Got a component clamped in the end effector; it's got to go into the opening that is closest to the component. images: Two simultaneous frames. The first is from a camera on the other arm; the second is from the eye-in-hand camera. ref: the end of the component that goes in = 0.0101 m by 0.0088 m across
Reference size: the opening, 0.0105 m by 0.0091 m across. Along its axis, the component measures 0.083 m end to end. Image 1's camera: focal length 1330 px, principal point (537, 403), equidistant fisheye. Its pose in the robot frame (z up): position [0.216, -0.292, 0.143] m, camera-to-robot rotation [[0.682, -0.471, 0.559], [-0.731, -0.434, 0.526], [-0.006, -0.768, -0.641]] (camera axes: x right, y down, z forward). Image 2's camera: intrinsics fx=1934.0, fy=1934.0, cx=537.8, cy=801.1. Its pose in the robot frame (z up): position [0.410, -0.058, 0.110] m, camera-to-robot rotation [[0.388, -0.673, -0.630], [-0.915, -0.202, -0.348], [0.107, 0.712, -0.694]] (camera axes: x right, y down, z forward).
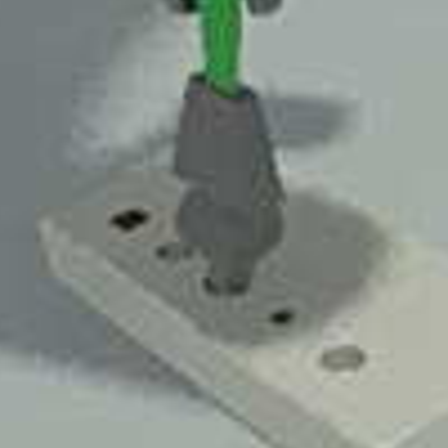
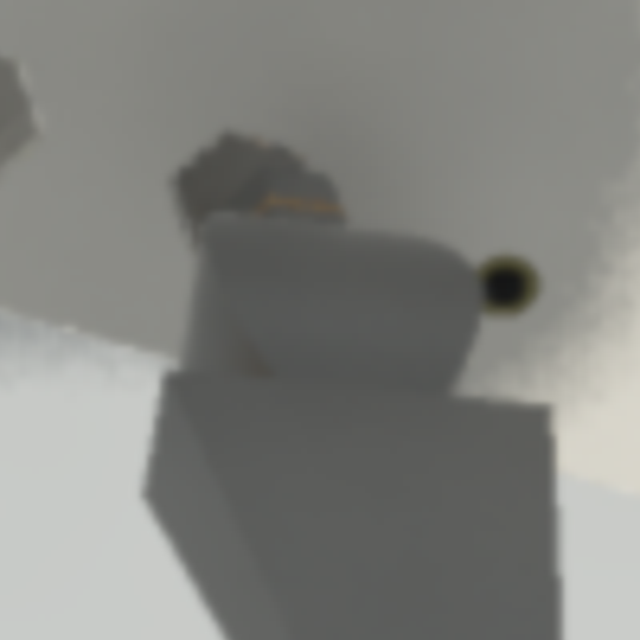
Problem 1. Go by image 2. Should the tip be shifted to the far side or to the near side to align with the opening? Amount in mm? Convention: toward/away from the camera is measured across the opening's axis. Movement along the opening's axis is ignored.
0.9 mm to the near side
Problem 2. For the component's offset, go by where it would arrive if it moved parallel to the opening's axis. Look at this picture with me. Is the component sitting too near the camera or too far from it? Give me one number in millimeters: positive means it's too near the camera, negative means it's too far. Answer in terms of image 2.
-0.9 mm
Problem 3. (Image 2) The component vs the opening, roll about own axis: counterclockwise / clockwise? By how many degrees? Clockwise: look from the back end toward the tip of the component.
7 deg counterclockwise
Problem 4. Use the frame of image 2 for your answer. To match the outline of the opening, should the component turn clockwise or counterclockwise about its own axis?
clockwise
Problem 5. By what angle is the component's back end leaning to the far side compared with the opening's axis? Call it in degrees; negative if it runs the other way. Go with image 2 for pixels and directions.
+3
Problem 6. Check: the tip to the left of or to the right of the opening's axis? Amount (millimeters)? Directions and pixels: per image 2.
2.6 mm right
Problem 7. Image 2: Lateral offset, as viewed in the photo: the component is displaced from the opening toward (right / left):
Right
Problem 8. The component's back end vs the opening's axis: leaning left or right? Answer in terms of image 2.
right
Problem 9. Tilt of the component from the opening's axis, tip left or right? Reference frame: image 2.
left
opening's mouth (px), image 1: (226, 281)
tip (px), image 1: (232, 283)
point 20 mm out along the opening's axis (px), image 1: (213, 204)
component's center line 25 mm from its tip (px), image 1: (227, 192)
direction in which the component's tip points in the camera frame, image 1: [-0.11, 0.70, 0.71]
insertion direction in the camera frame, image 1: [0.01, 0.77, 0.64]
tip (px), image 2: (282, 222)
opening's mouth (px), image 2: (246, 204)
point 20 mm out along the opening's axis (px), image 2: (247, 356)
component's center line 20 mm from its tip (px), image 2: (331, 386)
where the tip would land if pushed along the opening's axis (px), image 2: (282, 216)
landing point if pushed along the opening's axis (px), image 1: (233, 286)
